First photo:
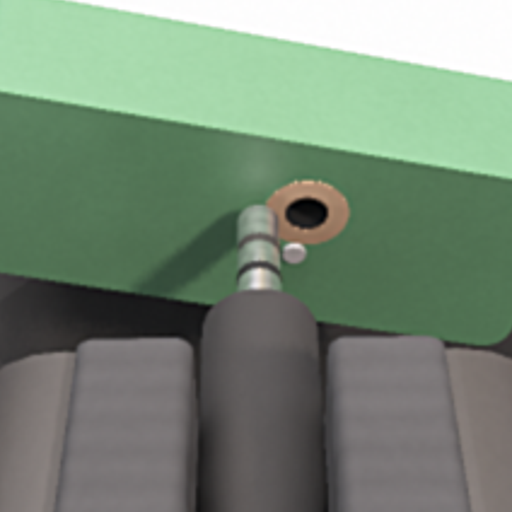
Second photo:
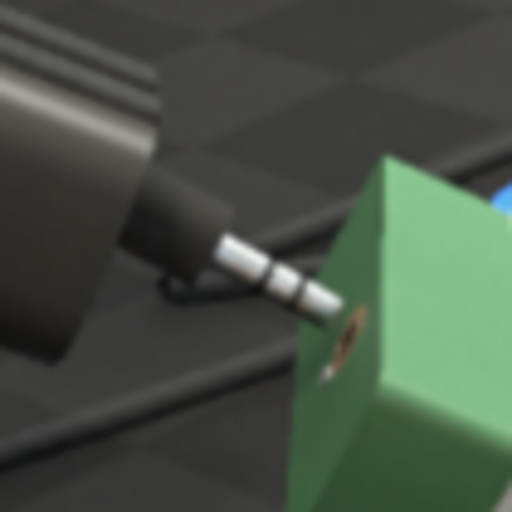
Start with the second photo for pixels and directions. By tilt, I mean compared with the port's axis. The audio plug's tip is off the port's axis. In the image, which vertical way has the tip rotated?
Down
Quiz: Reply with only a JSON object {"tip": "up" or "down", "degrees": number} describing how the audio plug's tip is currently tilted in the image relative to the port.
{"tip": "down", "degrees": 5.1}
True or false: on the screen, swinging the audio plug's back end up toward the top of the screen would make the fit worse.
True
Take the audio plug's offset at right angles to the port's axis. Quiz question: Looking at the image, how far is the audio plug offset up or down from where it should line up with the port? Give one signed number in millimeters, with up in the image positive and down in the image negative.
+1.5 mm
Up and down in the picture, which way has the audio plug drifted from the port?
Up
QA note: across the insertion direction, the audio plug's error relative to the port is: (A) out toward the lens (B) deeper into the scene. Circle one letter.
B
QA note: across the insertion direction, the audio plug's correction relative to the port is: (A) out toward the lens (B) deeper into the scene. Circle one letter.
A
